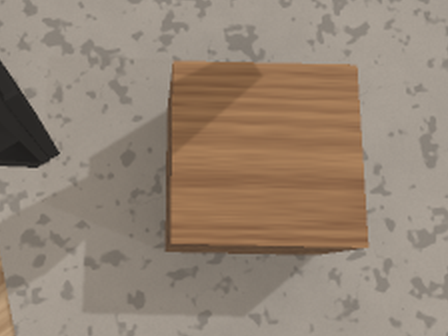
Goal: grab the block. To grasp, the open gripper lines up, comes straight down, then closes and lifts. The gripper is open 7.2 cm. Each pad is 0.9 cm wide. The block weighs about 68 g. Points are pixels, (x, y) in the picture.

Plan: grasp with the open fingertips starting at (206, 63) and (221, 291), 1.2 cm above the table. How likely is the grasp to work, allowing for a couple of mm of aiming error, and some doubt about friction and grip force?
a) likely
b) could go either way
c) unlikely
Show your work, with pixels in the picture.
Way in: clear.
The fingers overlap it by 3.7 cm from their tips.
Width at the pads: 4.7 cm
Once gripped, the pads press on it head-on.
Weight: about 68 g
Center of mass: (251, 167), 1.0 cm horizontally from the middle of where it's gripped
The pads can hold that.
Answer: a
